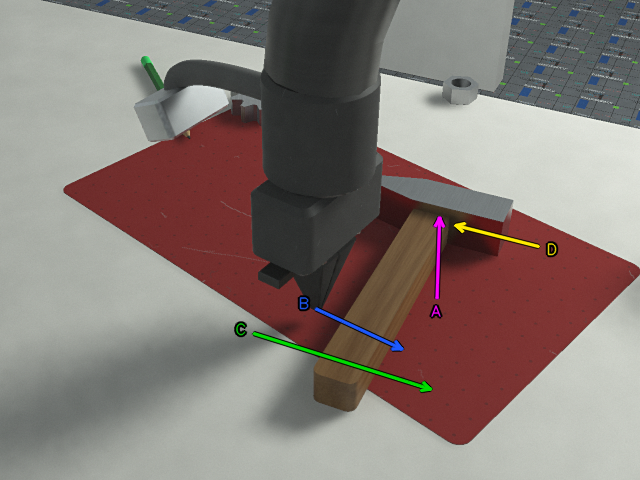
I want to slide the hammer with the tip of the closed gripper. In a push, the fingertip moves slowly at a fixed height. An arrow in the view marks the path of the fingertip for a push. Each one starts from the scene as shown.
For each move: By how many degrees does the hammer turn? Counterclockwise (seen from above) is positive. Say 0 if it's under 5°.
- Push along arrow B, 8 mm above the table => 18
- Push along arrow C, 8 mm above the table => 24
